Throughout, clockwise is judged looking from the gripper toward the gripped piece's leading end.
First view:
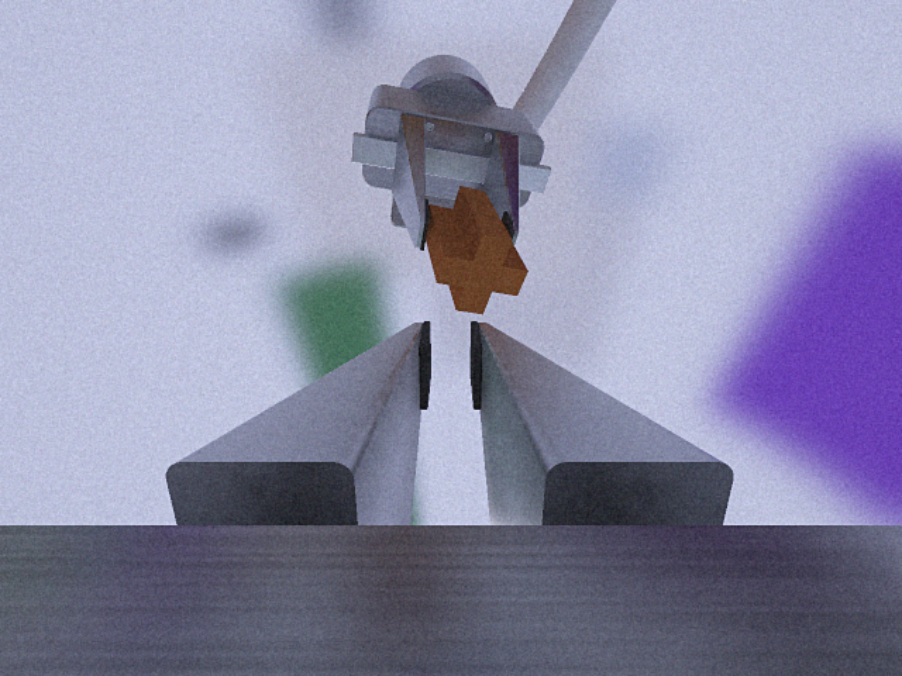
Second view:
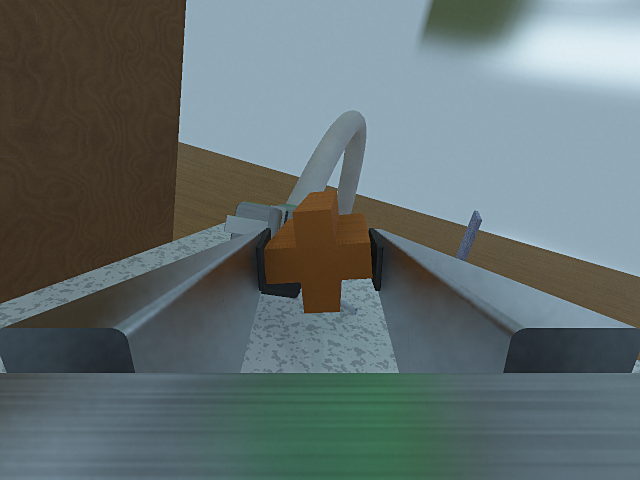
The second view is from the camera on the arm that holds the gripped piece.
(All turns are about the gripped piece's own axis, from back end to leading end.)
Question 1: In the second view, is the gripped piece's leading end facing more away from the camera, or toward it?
Away

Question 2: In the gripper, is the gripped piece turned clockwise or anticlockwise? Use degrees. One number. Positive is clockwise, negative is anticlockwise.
-5.5

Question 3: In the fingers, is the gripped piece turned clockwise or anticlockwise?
Anticlockwise

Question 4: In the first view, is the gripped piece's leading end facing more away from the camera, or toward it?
Toward
